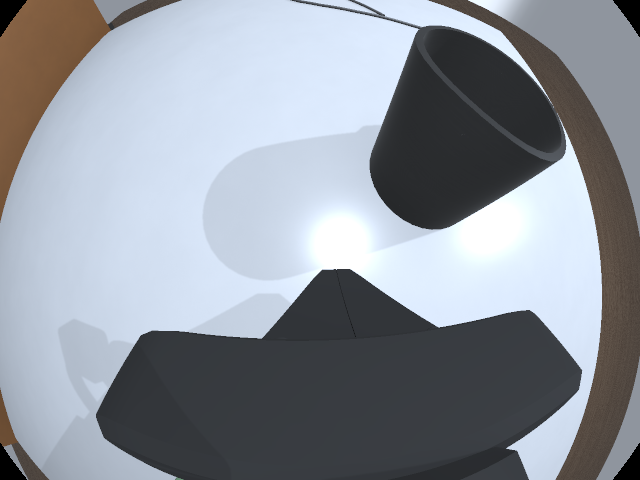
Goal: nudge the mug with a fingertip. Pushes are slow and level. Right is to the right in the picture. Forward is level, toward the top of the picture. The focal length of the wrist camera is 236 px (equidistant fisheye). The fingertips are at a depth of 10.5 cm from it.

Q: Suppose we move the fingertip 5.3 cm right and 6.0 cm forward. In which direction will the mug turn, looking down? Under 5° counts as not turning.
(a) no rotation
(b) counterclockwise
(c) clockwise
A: a

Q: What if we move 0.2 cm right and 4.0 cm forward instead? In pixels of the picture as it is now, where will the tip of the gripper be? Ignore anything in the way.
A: (339, 196)

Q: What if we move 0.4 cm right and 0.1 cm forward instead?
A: (344, 276)
